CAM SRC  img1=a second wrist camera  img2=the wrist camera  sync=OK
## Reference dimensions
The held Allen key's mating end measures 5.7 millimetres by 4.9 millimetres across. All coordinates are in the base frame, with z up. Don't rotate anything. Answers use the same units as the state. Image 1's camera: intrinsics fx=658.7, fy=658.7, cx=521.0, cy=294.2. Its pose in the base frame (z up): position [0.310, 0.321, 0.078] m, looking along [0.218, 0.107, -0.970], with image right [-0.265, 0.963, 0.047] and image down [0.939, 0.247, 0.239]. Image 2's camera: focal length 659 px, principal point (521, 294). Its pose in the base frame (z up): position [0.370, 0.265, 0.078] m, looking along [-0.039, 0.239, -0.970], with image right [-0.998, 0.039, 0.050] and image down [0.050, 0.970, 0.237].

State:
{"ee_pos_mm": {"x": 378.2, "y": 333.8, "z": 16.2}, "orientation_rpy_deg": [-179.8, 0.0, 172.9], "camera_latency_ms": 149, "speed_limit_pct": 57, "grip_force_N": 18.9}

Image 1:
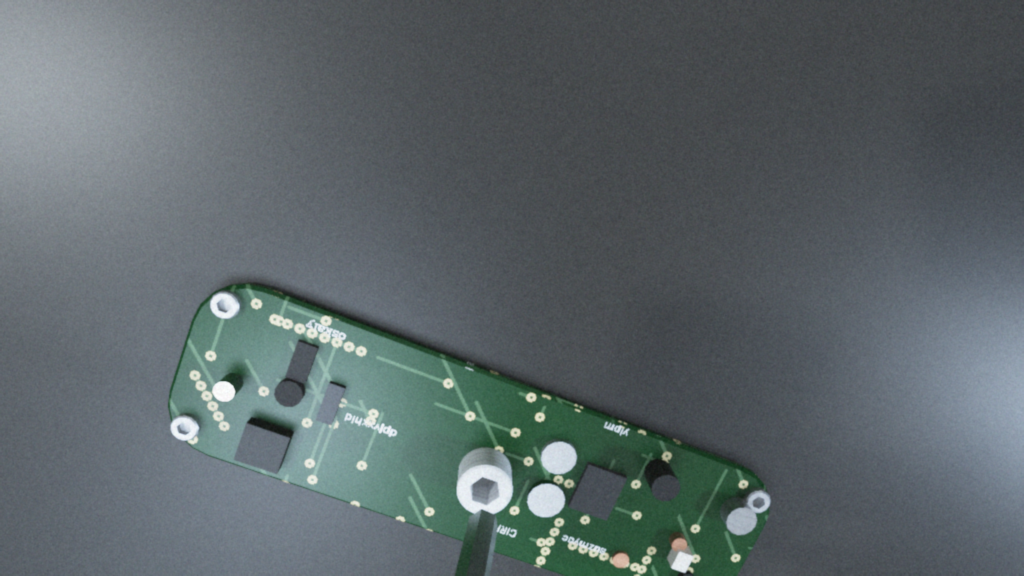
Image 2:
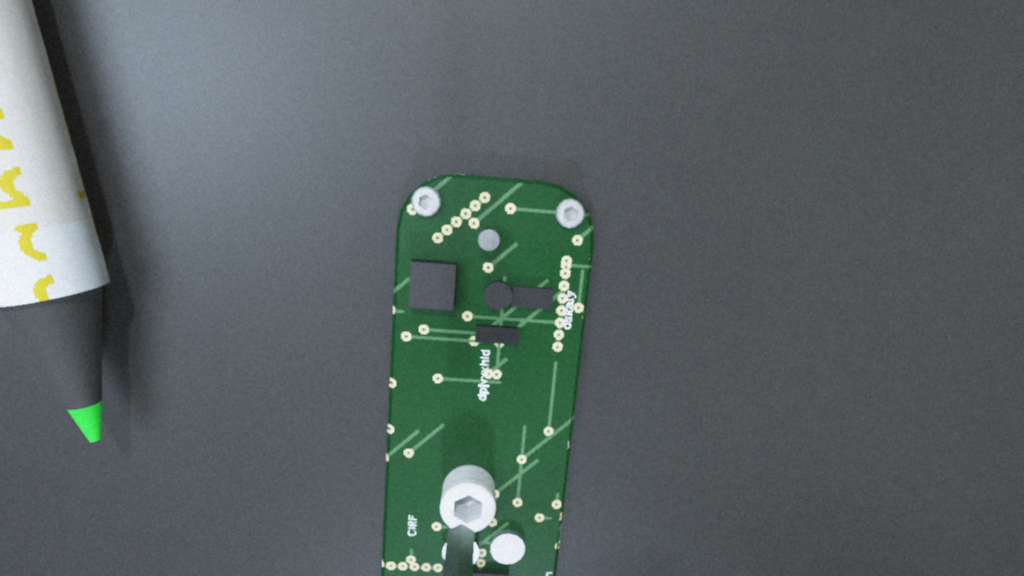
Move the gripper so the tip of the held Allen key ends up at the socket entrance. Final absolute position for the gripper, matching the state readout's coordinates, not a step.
{"x": 377.1, "y": 333.6, "z": 7.3}
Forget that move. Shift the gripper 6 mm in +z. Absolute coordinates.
{"x": 378.2, "y": 333.8, "z": 22.2}
